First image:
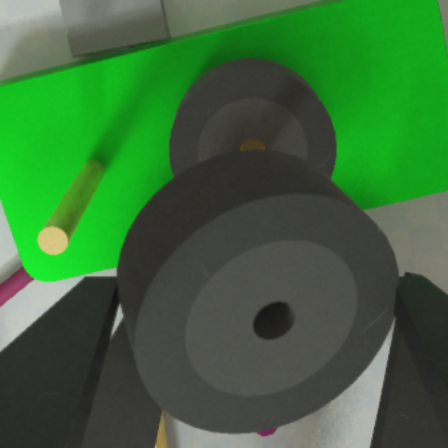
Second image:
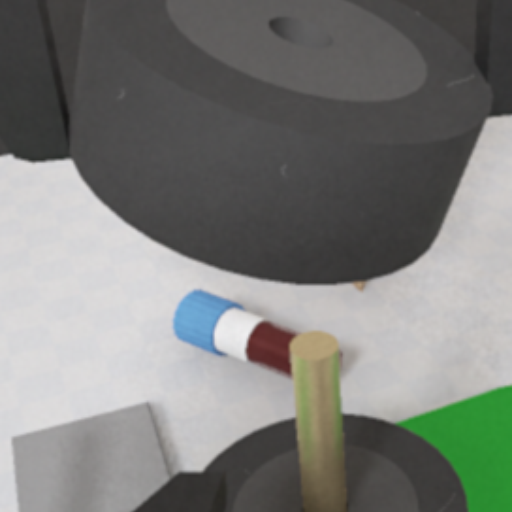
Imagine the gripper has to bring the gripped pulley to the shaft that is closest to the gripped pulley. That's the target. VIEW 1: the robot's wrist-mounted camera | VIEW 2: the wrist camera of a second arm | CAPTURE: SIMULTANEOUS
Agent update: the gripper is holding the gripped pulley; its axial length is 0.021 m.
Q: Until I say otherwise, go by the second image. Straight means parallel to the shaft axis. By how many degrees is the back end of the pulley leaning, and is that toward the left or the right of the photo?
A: 18°, toward the right.
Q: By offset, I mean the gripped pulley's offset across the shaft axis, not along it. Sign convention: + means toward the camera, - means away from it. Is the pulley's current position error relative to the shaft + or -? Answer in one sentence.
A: The error is +.
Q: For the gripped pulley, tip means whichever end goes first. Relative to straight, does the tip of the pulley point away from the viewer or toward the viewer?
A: away
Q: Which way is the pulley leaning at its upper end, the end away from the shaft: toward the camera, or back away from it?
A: Toward the camera
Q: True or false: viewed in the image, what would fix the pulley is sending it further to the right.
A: True
